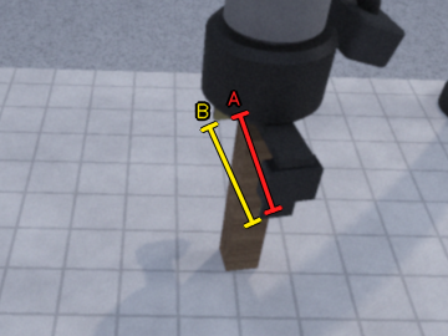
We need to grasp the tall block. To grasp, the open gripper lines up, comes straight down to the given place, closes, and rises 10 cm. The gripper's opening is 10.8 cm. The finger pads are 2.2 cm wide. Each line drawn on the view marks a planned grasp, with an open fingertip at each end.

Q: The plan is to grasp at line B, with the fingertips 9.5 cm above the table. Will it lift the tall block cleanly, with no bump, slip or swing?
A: Yes.
